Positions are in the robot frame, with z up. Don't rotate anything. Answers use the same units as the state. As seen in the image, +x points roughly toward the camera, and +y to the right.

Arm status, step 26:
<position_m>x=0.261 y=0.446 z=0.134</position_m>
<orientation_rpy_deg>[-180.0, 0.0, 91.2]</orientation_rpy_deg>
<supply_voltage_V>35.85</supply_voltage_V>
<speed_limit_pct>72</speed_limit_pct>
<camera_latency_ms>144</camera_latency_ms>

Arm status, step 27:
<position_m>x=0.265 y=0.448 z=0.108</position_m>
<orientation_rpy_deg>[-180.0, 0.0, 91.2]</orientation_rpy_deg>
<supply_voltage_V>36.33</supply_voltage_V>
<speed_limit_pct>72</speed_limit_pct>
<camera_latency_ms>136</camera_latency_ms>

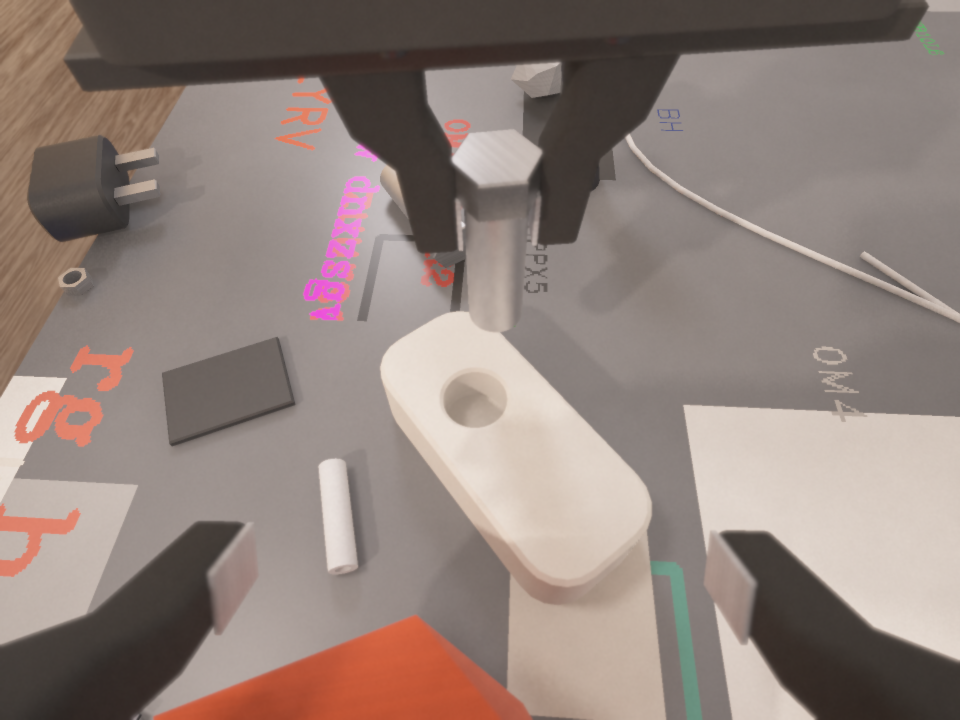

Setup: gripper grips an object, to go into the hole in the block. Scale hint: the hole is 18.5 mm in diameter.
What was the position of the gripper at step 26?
x=0.261 y=0.446 z=0.134

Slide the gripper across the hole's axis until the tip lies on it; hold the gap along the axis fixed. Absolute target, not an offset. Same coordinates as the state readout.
x=0.281 y=0.441 z=0.108

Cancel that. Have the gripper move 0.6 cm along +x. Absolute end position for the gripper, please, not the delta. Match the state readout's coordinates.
x=0.271 y=0.448 z=0.108

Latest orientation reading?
[-180.0, 0.0, 91.2]
